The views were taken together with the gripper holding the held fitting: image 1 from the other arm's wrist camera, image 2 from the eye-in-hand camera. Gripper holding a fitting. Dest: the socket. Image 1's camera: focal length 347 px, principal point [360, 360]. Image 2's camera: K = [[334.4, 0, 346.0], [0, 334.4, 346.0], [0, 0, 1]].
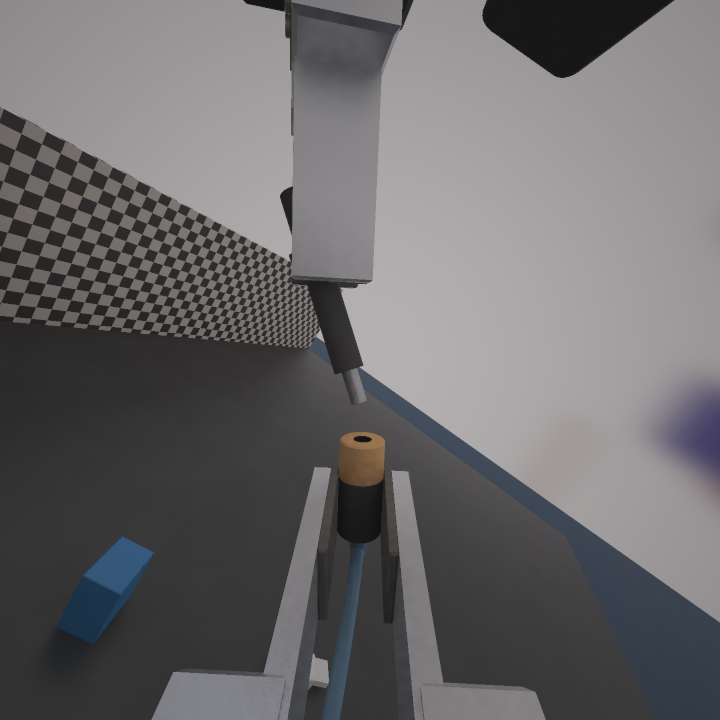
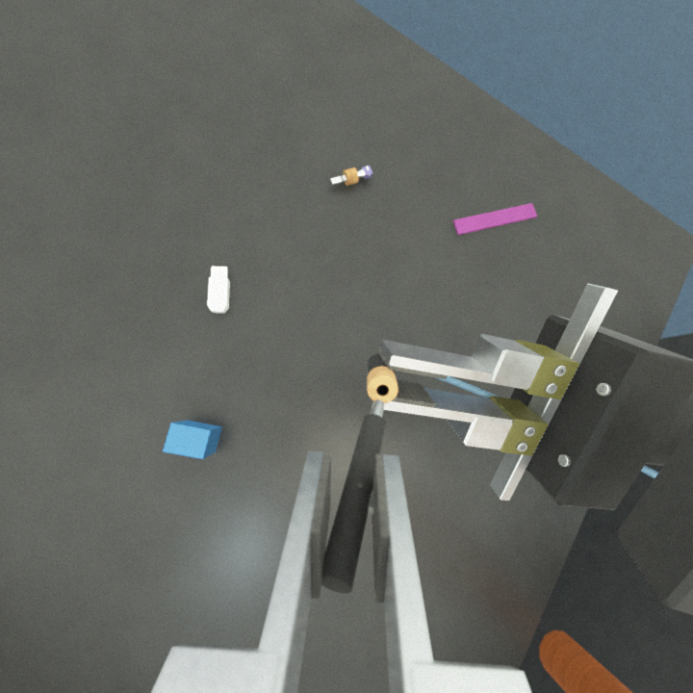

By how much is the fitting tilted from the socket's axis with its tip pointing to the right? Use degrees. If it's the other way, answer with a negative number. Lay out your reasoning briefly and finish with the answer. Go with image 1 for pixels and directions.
Tip at [359, 402]
20 mm back along its center line: [335, 324]
If it were straight, that would be at [362, 320]
The difference has a component of 27.7 px to the left
At about 4.16 px/mm, that's 27.7 / 4.16 = 6.7 mm
Its tail end leans asin(6.7 / 20) = 20° that way, so its tip points to the right
Answer: 20
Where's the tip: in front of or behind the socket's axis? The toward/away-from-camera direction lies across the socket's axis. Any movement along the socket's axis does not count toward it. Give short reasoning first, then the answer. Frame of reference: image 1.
Image 1: tip at [359, 402], socket at [362, 439]
Image 2: tip at [378, 403], socket at [382, 390]
Let g be the gap along the axis, d the offset away from image 1's camera, and s the offset to the right in image 1
s ≈ -1.2 mm
In image 1 it looks 8.6 mm out along the axis: 0.94 g + 0.35 d = 8.6
In image 2 it looks -1.9 mm across the axis (right is positive): -0.92 d + 0.38 s = -1.9
Solving: g = 8.6 mm, d = 1.6 mm
Answer: Behind
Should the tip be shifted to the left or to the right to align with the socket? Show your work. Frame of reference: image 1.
Tip at [359, 402], socket at [362, 439]
Gap along the axis ≈ 8.6 mm
Pushed straight in, it lands at [357, 436]
Its miss has a component of 4.8 px to the left
Scale that way ≈ 4.08 px/mm
Offset = 4.8 / 4.08 = 1.2 mm
Answer: Right
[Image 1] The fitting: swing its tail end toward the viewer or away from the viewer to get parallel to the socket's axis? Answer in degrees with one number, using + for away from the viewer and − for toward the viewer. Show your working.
If it were straight, the fitting would be seen about 75° from end-on
It's seen about 84° from end-on
Its tail end leans 84 - 75 = 9° away from the viewer, so its tip points toward the viewer
Answer: -9
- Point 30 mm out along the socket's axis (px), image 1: [367, 314]
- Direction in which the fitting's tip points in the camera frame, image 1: [0.30, 0.96, -0.01]
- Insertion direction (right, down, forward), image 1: [-0.04, 0.99, 0.13]
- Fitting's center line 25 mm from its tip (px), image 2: [363, 467]
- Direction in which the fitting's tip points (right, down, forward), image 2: [0.25, -0.57, 0.78]
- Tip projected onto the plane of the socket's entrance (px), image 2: [377, 392]
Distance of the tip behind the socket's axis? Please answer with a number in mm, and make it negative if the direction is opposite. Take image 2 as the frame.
0.5
